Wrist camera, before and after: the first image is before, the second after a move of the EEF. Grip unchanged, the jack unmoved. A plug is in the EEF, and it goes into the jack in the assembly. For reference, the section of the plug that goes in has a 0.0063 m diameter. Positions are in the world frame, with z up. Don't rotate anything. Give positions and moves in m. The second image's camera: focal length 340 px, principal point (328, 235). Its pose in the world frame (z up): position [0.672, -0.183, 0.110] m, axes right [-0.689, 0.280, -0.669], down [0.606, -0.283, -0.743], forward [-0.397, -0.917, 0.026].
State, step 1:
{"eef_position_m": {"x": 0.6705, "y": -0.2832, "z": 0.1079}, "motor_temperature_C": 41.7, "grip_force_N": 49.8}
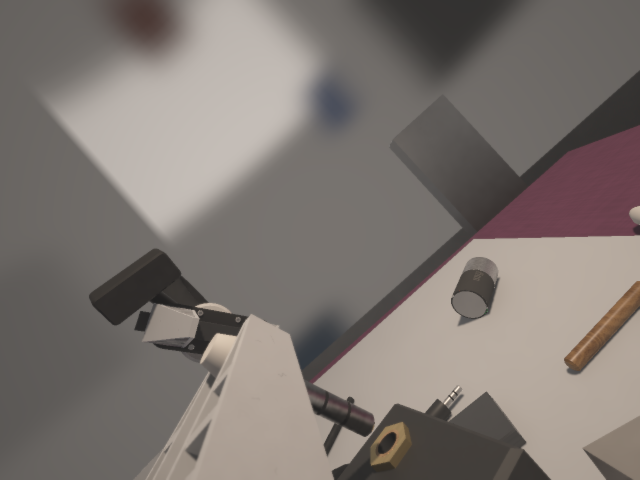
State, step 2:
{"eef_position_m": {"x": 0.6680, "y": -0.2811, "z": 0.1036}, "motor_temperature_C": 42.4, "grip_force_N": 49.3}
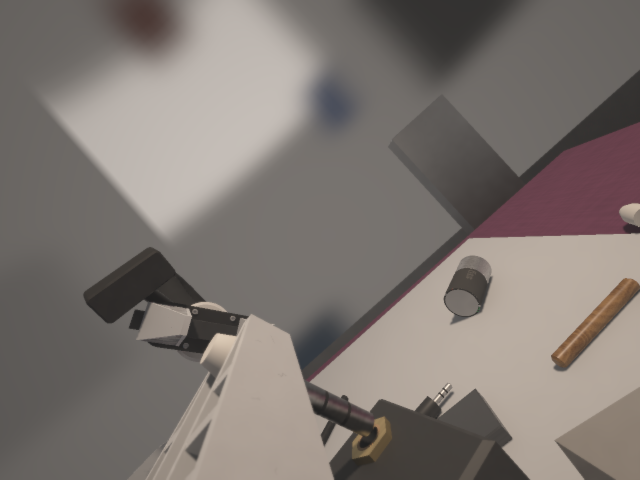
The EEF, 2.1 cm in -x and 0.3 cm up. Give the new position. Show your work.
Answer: Now at {"x": 0.6680, "y": -0.2811, "z": 0.1036}
Move by {"x": -0.0210, "y": 0.0000, "z": 0.0030}
x: 0.6680 - 0.0210 = 0.6470
y: -0.2811 + 0.0000 = -0.2811
z: 0.1036 + 0.0030 = 0.1066
Final answer: {"x": 0.6470, "y": -0.2811, "z": 0.1066}
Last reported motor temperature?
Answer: 42.4 C
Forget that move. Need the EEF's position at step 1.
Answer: {"x": 0.6705, "y": -0.2832, "z": 0.1079}
